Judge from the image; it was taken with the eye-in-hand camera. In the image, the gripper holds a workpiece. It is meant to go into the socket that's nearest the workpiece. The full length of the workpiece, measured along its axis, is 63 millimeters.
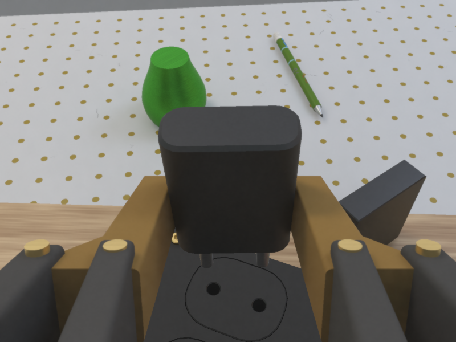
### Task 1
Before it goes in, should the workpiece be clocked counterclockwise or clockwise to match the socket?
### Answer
clockwise

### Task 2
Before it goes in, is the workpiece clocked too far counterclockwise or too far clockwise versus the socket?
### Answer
counterclockwise

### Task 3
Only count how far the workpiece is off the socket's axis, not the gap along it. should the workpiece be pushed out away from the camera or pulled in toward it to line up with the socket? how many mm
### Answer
pushed out away from the camera, 1 mm

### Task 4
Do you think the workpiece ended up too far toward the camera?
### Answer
Yes
